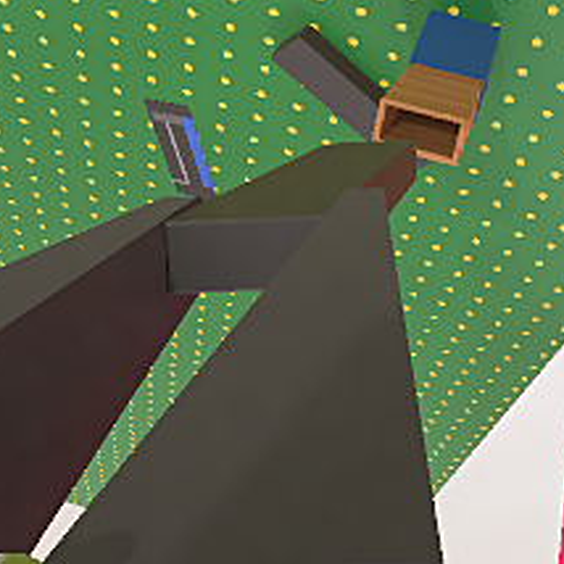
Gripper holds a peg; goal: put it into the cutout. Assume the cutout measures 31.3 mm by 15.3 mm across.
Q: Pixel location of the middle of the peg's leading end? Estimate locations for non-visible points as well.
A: (372, 160)
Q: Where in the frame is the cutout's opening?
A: (419, 132)
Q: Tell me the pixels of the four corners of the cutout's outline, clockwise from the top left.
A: (385, 105), (460, 124), (451, 159), (378, 140)
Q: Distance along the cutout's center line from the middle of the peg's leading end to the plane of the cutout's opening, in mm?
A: Hard to tell from this far: probably 54 to 86 mm. A closer look would settle it.
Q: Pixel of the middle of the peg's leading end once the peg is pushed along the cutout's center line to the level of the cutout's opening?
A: (410, 104)
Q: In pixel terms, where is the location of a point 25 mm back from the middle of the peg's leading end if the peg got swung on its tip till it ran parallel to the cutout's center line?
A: (351, 191)
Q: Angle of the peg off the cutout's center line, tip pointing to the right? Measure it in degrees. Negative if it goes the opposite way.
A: -3
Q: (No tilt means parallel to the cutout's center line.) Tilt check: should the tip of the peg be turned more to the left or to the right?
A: right
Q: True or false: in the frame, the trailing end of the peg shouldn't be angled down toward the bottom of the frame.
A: False
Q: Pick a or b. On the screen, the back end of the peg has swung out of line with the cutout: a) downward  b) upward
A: b
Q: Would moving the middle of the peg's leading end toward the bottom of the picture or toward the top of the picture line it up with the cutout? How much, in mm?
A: 11.7 mm down
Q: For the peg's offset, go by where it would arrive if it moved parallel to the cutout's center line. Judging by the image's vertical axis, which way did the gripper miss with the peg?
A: Up
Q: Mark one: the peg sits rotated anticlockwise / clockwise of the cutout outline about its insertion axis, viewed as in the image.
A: anticlockwise
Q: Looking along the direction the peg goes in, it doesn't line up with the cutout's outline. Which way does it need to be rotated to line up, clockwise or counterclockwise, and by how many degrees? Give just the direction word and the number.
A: clockwise 17
